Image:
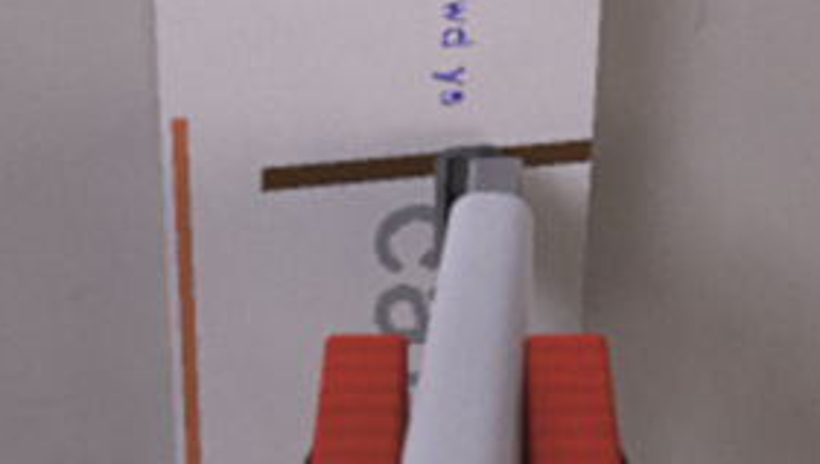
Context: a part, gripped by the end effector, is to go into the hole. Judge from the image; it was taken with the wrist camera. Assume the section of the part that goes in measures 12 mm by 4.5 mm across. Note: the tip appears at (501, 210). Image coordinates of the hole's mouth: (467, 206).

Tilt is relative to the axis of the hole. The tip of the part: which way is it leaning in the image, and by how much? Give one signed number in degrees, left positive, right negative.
-14.0°
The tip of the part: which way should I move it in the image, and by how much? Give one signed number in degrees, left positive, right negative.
14.0°
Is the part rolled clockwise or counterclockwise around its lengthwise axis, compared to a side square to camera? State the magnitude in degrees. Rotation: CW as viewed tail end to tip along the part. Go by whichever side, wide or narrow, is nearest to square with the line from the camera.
counterclockwise, 7.1°
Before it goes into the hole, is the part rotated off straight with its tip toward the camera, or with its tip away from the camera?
It's rotated with its tip away from the camera.
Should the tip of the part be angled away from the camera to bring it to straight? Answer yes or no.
no
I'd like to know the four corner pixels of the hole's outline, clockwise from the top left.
(446, 157), (492, 153), (488, 254), (443, 258)
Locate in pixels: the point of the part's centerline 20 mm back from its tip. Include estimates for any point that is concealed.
(485, 327)
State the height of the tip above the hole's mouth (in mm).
2 mm
